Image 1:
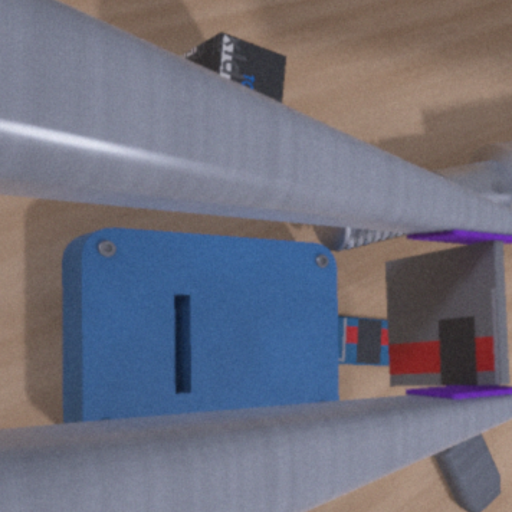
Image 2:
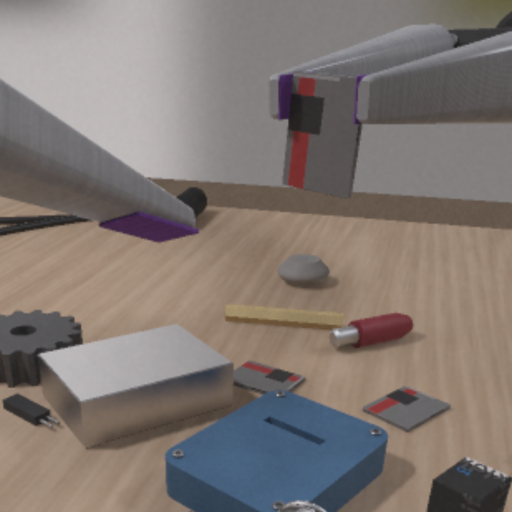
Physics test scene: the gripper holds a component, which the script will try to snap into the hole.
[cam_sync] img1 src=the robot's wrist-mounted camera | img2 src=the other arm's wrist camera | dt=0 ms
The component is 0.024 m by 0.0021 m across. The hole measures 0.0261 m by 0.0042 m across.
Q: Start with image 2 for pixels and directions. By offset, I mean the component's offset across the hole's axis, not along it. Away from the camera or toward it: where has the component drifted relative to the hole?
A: Toward it
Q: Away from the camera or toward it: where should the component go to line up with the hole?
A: Away from it
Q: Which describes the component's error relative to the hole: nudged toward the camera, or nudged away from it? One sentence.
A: It's nudged toward the camera.
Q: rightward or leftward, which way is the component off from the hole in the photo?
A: rightward
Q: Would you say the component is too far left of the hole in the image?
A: No
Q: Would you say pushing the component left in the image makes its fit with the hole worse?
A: No
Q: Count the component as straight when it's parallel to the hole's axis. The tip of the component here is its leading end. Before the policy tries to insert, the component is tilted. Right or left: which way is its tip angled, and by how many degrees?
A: Left, 2.7 degrees
